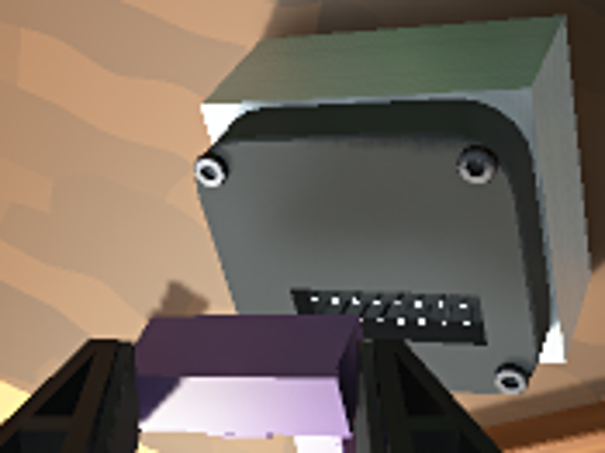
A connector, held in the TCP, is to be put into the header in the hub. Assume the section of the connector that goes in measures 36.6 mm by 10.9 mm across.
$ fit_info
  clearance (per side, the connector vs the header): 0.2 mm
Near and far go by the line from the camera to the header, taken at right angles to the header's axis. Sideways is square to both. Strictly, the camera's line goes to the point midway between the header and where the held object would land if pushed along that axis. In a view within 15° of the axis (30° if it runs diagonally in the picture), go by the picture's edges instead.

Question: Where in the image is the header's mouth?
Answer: (386, 316)

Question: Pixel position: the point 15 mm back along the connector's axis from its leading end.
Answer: (230, 399)

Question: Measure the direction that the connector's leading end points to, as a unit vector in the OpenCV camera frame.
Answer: [0.29, -0.58, 0.76]

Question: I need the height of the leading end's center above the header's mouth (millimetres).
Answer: 26.5 mm

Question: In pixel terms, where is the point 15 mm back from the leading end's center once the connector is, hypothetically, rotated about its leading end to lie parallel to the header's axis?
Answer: (222, 400)

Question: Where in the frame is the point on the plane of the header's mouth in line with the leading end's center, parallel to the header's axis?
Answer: (316, 250)

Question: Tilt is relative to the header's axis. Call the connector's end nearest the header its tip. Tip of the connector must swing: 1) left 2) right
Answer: 2

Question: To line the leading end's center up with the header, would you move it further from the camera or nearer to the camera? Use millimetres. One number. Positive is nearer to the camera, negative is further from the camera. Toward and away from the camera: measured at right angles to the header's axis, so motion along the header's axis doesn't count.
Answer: -5.7

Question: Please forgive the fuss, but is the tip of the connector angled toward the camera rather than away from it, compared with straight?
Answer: No

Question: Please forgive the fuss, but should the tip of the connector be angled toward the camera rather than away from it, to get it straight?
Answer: Yes

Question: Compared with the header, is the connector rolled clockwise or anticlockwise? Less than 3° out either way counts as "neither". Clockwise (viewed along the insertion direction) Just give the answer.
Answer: neither

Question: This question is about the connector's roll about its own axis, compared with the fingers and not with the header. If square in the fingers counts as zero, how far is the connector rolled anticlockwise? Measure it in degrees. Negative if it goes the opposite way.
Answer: 14

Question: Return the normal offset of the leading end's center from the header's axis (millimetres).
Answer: 18.1 mm
